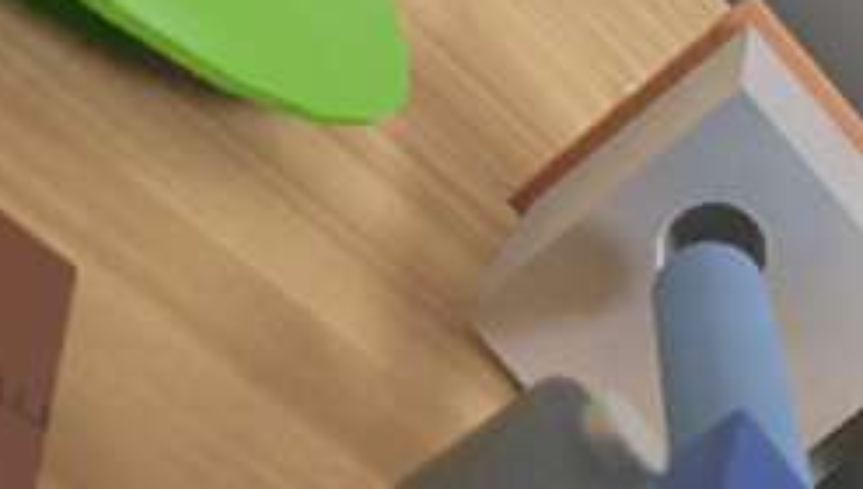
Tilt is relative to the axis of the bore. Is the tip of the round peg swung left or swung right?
It's swung left.

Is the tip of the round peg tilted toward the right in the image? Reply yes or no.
no

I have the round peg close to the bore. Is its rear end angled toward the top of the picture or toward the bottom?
Bottom

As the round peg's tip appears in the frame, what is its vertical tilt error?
Tip tilted up

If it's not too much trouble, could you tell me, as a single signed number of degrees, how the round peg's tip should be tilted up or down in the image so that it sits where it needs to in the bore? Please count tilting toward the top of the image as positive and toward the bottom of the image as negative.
-10°
